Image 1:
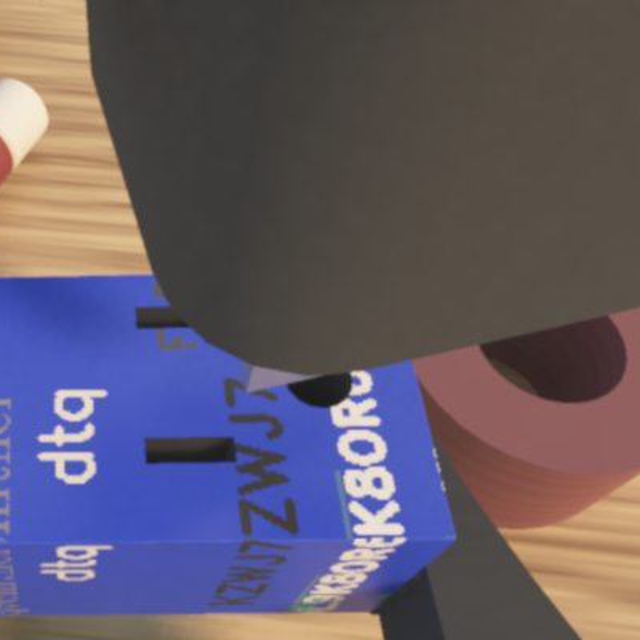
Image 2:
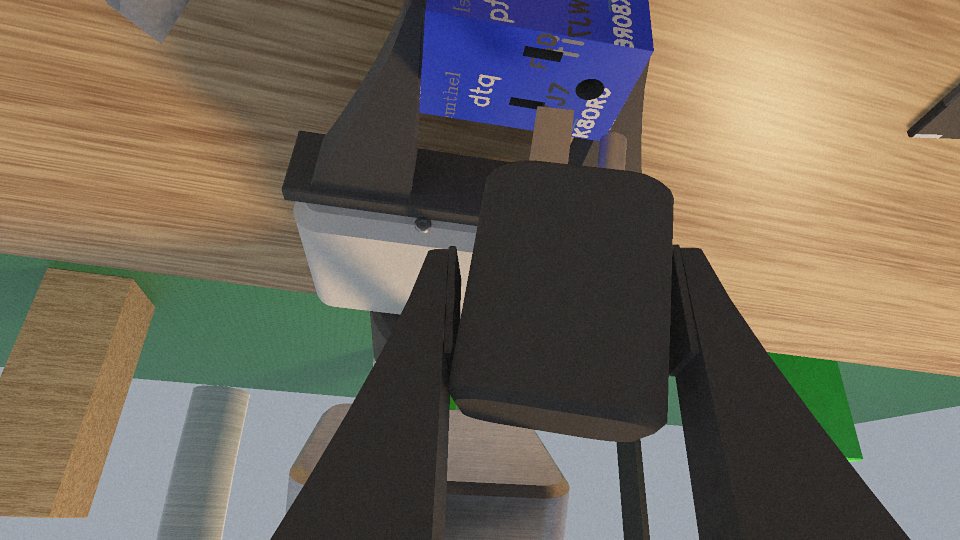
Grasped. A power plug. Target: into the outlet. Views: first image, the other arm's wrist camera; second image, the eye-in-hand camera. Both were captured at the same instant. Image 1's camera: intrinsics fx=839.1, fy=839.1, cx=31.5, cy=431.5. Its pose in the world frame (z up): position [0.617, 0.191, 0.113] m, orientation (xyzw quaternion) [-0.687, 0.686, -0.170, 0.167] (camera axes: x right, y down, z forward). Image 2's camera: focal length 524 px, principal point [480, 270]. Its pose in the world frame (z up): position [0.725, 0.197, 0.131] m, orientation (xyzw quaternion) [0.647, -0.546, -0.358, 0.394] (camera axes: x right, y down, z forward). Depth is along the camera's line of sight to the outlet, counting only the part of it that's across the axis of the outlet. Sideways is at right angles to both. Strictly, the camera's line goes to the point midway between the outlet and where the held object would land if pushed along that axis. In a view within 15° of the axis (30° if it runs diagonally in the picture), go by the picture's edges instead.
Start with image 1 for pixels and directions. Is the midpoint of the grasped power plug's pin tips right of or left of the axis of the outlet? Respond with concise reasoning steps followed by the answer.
Tip at [332, 278], outlet at [246, 379]
Gap along the axis ≈ 12.3 mm
Pushed straight in, it lands at [289, 371]
Its miss has a component of 37.4 px right
Scale that way ≈ 12.52 px/mm
Offset = 37.4 / 12.52 = 3.0 mm
Answer: Right
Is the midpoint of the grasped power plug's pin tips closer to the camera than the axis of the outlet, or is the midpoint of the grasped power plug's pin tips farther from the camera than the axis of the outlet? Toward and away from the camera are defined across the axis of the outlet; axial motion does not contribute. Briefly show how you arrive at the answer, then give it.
Image 1: tip at [332, 278], outlet at [246, 379]
Image 2: tip at [580, 135], outlet at [560, 84]
Let g be the gap along the axis, d the offset away from image 1's camera, and s the offset to the right in image 1
s ≈ 3.0 mm
In image 1 it looks 8.5 mm out along the axis: 0.55 g + 0.84 d - 0.03 s = 8.5
In image 2 it looks 8.9 mm out along the axis: 0.7 g - 0.53 d + 0.48 s = 8.9
Solving: g = 12.3 mm, d = 2.2 mm
Answer: Farther
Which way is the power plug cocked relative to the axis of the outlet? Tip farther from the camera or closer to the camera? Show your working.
If it were straight, the power plug would be seen about 41° from end-on
It's seen about 35° from end-on
Its back end leans 41 - 35 = 6° closer to the camera, so its tip points farther from the camera
Answer: Farther
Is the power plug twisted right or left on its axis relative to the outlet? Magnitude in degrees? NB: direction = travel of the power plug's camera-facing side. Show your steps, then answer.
Across its tip, its midline runs from [216, 305] to [449, 251]
Matched to the outlet, that would run from [212, 286] to [456, 270]
So it's rolled about 11° right
Answer: 11 deg right
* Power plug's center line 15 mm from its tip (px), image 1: [393, 121]
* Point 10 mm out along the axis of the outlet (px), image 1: [273, 307]
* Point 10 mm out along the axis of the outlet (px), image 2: [560, 124]
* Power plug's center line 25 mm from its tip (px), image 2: [567, 259]
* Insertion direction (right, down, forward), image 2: [0.07, -0.90, 0.44]
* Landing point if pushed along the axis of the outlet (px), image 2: [579, 85]
